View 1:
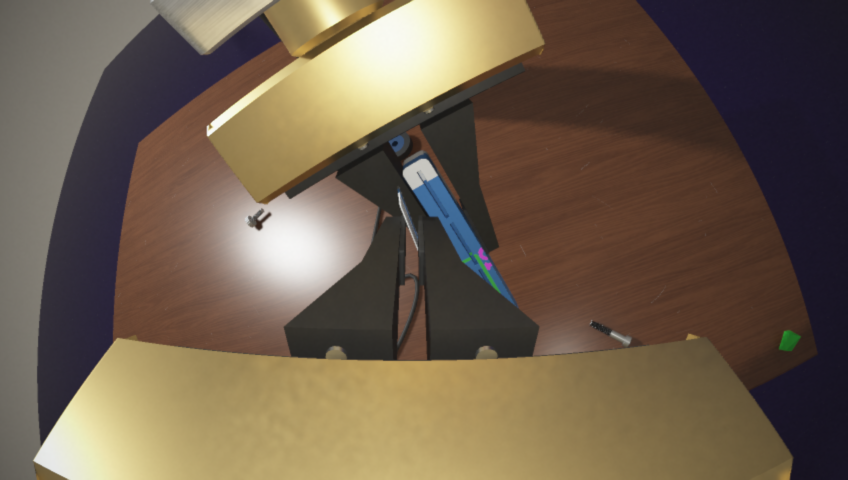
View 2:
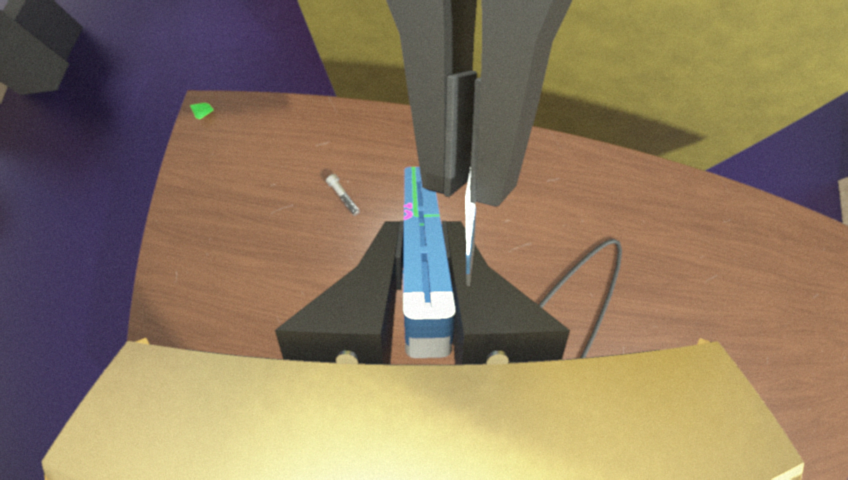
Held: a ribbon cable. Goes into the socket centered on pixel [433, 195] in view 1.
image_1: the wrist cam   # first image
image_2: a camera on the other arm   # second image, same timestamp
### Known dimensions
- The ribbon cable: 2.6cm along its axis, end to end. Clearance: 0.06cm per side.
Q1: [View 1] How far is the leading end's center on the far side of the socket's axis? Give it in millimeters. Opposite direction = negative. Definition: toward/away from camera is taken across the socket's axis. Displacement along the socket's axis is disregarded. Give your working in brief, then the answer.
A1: View 1: leading end at (408, 211), socket at (433, 195)
View 2: leading end at (471, 257), socket at (426, 276)
Let g be the gap along the axis, d the offset away from view 1's camera, and s the offset to the right in view 1
s ≈ -12.9 mm
In view 1 it looks 5.8 mm out along the axis: 0.36 g + 0.93 d + 0.09 s = 5.8
In view 2 it looks 5.7 mm out along the axis: 0.81 g + 0.54 d + 0.24 s = 5.7
Solving: g = 7.9 mm, d = 4.4 mm
Answer: +4.4
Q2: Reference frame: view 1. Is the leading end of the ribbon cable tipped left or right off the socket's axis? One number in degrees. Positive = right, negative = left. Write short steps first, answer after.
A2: Leading end at (408, 211)
20 mm back along its center line: (410, 228)
If it were straight, that would be at (407, 230)
The difference has a component of 3.2 px right
At about 2.32 px/mm, that's 3.2 / 2.32 = 1.4 mm
Its back end leans asin(1.4 / 20) = 4° that way, so its leading end points left
Answer: -4
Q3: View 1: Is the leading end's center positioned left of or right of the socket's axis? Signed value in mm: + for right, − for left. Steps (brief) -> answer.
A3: Leading end at (408, 211), socket at (433, 195)
Gap along the axis ≈ 8.1 mm
Pushed straight in, it lands at (408, 205)
Its miss has a component of 26.1 px left
Scale that way ≈ 2.03 px/mm
Offset = 26.1 / 2.03 = 12.9 mm
Answer: -12.9
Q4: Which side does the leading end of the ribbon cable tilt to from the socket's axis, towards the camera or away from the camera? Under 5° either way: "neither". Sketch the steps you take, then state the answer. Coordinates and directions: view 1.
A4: Leading end at (408, 211)
20 mm back along its center line: (410, 228)
If it were straight, that would be at (407, 230)
The difference has a component of 1.2 px towards the camera
At about 2.09 px/mm, that's 1.2 / 2.09 = 0.6 mm
Its back end leans asin(0.6 / 20) = 2° that way, so its leading end points away from the camera
Answer: neither
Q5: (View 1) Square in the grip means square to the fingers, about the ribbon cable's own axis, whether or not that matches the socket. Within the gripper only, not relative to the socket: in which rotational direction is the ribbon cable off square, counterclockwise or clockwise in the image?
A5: Counterclockwise
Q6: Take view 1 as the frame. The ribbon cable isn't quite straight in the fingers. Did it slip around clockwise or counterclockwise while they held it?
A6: It slipped around counterclockwise, 20 degrees.
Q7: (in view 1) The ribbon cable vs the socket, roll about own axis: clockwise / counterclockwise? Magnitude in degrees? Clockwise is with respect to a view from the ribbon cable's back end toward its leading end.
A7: Clockwise, 12°
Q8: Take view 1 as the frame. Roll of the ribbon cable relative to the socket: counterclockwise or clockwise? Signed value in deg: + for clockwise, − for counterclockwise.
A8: +12
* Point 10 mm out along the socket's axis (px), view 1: (434, 203)
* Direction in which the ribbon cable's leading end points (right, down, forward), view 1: [-0.10, -0.43, 0.90]
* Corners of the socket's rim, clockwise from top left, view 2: (421, 252), (427, 252), (431, 306), (424, 306)
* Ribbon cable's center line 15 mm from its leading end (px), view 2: (471, 212)
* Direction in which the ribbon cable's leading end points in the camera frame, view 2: [0.07, 0.86, 0.51]
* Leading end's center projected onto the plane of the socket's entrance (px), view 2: (469, 279)
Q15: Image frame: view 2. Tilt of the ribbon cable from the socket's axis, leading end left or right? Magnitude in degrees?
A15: Right, 4°
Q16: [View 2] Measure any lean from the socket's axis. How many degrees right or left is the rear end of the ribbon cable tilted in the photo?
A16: 4° left.
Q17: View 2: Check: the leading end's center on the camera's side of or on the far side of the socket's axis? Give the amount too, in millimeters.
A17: Camera's side, 0.5 mm
